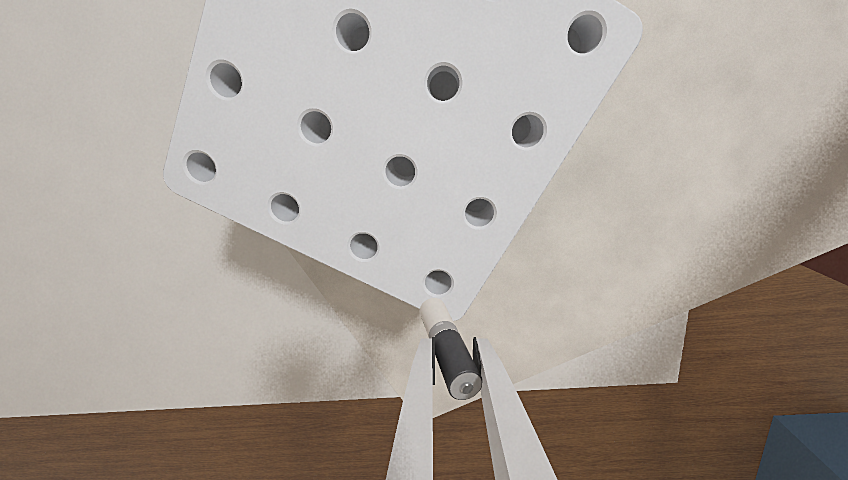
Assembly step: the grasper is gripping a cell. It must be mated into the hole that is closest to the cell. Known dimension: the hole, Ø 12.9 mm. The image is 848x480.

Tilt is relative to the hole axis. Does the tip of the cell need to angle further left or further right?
Further right
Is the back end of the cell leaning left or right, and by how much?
Right, 14.7°
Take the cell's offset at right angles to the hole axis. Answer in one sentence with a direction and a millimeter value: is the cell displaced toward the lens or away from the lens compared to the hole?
It is displaced 3 mm toward the lens.
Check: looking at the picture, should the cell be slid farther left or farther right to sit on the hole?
Farther right
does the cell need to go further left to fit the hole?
no
